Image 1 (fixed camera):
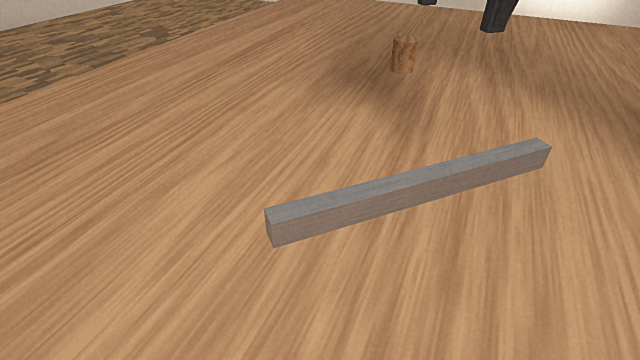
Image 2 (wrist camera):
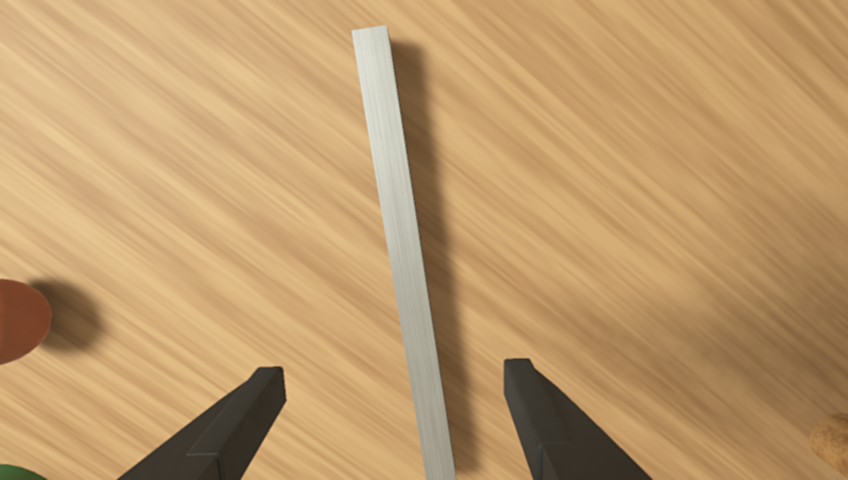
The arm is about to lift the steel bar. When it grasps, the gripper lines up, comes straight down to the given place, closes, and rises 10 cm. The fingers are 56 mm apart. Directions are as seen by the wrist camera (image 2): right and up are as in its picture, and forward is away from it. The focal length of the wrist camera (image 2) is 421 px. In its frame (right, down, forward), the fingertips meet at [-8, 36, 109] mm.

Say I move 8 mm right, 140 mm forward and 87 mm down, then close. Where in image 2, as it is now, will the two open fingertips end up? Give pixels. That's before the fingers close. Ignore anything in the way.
[376, 449] and [471, 446]

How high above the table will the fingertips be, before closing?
11 mm

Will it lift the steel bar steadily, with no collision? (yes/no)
no

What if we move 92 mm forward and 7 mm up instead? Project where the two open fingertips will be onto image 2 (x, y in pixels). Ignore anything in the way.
[349, 303] and [466, 299]

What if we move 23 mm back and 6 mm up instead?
[248, 392] and [524, 383]

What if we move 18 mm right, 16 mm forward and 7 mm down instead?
[362, 389] and [552, 383]

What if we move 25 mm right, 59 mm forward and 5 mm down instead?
[396, 346] and [537, 341]

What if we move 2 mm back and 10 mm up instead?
[283, 347] and [504, 340]

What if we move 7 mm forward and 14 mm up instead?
[294, 324] and [498, 317]
